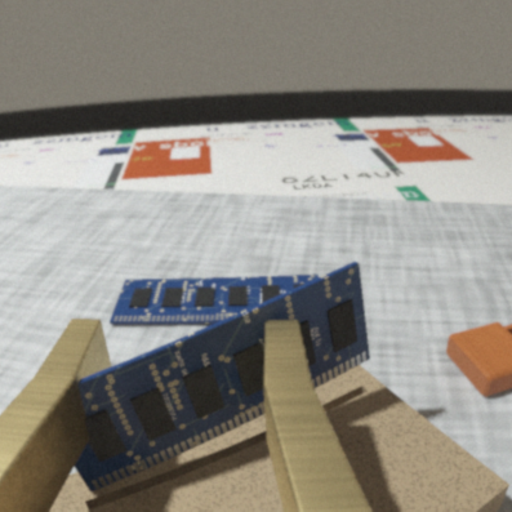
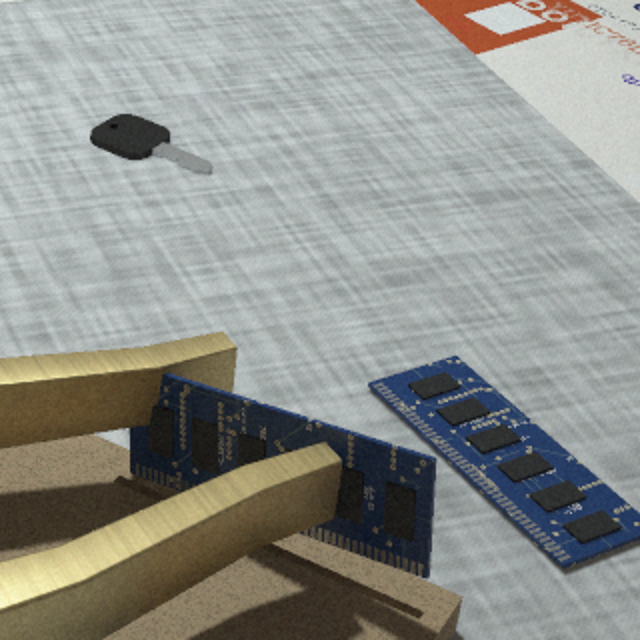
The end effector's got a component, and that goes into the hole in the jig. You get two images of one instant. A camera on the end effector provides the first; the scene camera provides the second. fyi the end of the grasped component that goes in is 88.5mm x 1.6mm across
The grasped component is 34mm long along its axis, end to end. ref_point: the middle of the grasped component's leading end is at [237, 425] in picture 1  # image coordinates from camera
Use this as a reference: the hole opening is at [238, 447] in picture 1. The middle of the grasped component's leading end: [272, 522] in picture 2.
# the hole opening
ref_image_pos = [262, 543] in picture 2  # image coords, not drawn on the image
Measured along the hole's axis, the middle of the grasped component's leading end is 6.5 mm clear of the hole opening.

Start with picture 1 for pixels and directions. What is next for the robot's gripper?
Tilt the component's upper end 9 degrees right, pivoting on its leading end. Twist it 3 degrees counterclockwise, as seen from its upper end. Shift the component 2.2 mm to the near side. Then slide it straight in.

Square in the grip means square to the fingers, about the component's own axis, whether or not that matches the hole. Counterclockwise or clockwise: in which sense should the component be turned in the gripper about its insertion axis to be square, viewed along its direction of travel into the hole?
Clockwise
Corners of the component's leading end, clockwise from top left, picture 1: [96, 485], [361, 360], [364, 362], [98, 489]
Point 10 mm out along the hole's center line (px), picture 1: [235, 422]
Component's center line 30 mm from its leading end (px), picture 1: [210, 341]
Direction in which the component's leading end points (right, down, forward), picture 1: [0.15, 0.91, 0.39]
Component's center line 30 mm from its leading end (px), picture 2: [274, 421]
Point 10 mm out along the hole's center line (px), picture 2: [266, 514]
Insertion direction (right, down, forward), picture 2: [-0.04, 0.87, 0.50]
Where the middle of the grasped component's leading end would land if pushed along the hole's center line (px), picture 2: [270, 541]
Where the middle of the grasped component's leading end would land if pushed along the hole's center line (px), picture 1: [238, 441]

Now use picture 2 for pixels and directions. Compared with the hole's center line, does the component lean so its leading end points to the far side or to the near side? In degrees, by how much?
Near side, 7 degrees

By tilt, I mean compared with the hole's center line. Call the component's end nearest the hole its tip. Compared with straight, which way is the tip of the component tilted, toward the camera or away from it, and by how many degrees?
Toward the camera, 7°

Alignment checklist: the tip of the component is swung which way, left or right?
right

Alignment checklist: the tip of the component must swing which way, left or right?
left
